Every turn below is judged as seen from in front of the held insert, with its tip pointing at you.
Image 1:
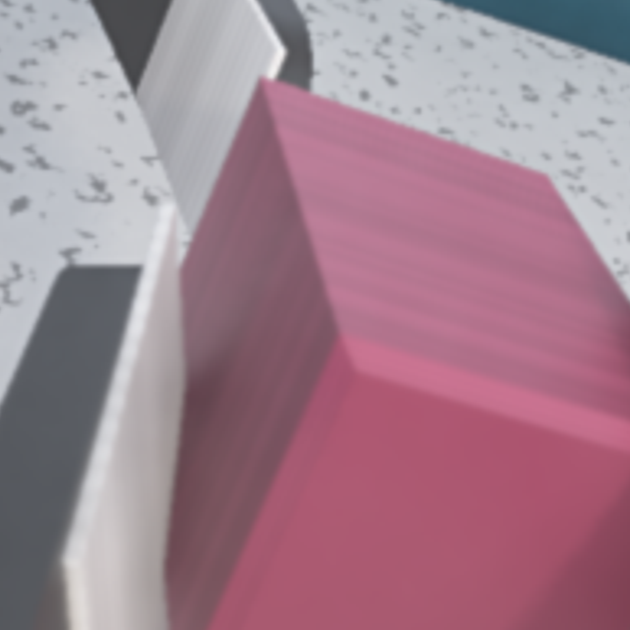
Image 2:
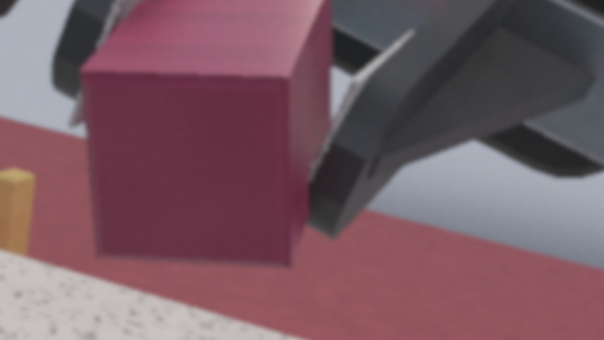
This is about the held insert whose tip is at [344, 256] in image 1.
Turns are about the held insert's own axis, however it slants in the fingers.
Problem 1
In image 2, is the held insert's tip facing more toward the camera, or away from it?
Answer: toward
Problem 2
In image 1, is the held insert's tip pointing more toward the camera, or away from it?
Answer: away
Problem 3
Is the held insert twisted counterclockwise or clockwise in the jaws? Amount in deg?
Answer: counterclockwise, 23 degrees
